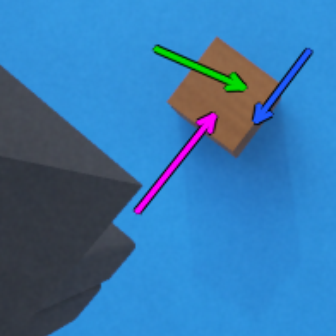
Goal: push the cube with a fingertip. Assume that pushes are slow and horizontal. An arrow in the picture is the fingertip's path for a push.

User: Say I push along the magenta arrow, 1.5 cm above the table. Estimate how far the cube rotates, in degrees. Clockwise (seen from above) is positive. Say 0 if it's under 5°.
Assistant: 0
